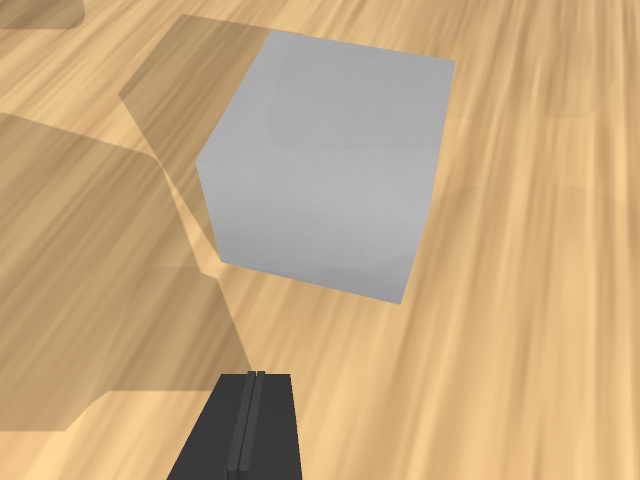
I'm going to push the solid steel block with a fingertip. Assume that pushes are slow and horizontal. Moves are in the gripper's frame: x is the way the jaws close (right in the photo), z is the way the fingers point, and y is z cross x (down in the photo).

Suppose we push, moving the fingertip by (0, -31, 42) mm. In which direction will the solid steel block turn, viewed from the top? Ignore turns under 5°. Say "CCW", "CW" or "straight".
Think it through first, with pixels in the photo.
The push goes from (257, 400) to (271, 189).
In the photo, it goes mostly up.
The center of mass is at (334, 164). Projected to the push's height, it's at (333, 181).
The push's line passes left of the center of mass.
Pushing up, left of the center of mass, turns it clockwise.
Answer: CW
